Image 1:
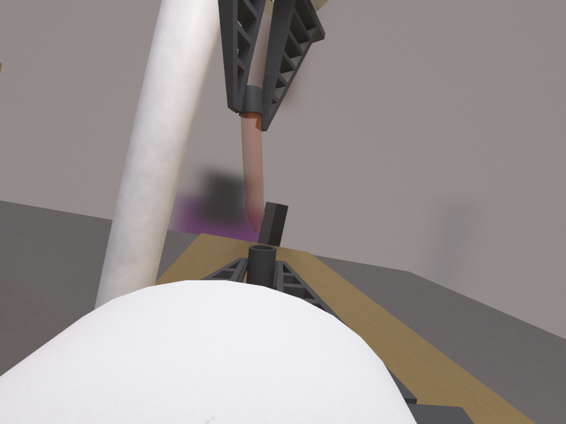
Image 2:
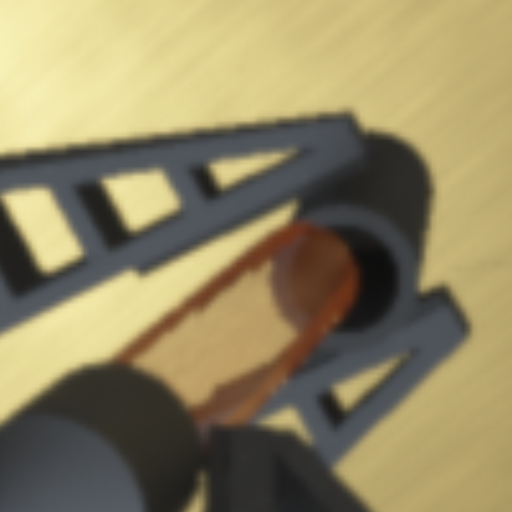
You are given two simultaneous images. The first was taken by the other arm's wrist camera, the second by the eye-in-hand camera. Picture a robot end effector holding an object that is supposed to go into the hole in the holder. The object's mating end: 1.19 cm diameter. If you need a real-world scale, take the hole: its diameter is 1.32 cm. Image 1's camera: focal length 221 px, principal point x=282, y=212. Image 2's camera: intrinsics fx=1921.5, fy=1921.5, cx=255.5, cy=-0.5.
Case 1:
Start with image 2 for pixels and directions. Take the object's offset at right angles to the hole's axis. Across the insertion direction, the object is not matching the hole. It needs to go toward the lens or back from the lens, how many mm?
Back from the lens, 5 mm.
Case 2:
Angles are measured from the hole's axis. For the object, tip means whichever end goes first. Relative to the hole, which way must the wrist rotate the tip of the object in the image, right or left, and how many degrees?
Left, 8 degrees
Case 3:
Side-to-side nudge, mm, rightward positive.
3 mm
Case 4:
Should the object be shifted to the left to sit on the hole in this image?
No
